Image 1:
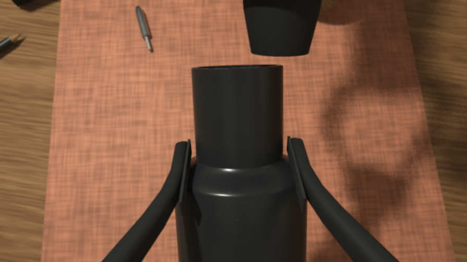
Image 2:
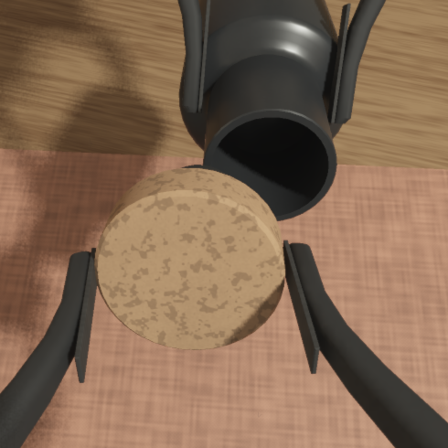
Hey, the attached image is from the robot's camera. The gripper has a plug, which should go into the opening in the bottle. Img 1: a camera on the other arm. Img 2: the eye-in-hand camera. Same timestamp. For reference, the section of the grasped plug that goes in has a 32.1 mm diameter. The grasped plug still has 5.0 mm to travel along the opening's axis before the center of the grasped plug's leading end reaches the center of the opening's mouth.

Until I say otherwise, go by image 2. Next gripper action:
Tilt the plug's back end 8° away from the camera, pivoting on its leading end. Shift the plug 19.8 mm right and 8.7 mm toward the camera. Then push it straight in.
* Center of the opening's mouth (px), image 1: (237, 66)
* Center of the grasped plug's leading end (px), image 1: (279, 52)
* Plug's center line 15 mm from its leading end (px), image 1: (281, 16)
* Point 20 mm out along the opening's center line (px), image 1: (235, 15)
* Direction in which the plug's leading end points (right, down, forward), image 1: [0.00, 0.94, 0.35]
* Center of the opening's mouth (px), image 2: (269, 169)
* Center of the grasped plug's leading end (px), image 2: (198, 204)
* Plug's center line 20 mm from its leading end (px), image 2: (193, 239)
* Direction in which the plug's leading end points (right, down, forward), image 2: [0.11, -0.49, 0.86]
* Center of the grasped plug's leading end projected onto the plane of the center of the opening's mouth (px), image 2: (199, 194)
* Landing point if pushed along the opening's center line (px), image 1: (279, 64)
